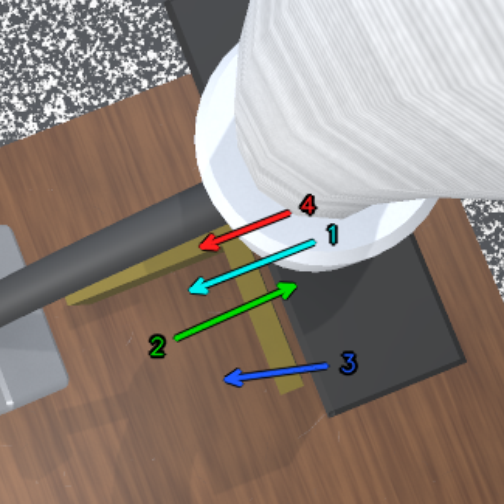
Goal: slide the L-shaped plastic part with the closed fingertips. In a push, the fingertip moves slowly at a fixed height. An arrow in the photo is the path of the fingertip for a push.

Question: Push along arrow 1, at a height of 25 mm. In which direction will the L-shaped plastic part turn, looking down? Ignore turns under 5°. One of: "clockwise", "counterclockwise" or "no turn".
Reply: no turn

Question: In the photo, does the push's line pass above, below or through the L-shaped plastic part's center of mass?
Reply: Through it

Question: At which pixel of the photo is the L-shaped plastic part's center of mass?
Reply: [207, 285]

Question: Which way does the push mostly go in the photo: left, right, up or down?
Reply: left
